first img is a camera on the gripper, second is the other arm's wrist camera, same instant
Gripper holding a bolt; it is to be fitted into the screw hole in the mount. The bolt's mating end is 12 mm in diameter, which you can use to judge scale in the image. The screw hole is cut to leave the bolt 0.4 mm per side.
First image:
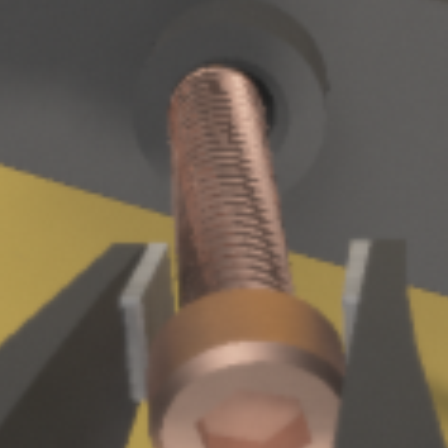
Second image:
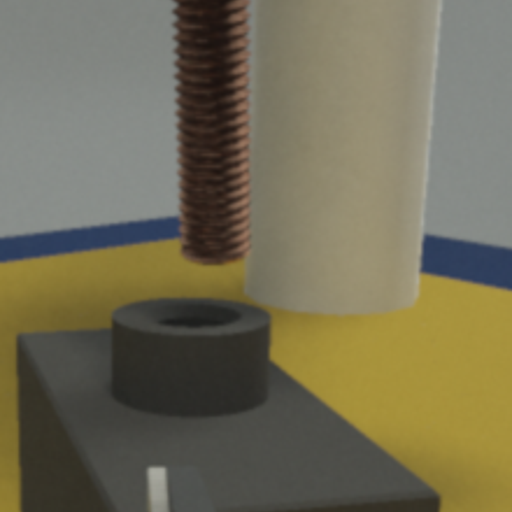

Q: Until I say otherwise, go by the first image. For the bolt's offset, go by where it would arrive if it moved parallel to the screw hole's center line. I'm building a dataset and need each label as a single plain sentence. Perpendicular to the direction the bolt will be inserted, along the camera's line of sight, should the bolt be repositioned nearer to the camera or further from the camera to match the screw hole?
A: It should be repositioned further from the camera.
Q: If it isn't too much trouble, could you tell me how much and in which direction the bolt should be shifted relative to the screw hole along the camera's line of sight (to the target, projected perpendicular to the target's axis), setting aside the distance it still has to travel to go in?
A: 4.6 mm away from the camera
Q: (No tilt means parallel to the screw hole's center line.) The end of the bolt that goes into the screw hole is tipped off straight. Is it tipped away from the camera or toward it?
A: toward
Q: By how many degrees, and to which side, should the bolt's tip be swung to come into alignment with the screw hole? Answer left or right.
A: 10 degrees, right
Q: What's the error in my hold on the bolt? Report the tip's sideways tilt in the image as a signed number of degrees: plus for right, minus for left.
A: -10°
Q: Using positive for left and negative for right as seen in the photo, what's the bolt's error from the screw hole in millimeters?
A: +2.0 mm
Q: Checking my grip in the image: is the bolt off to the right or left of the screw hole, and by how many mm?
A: Left, 2.0 mm
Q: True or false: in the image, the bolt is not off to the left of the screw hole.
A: False
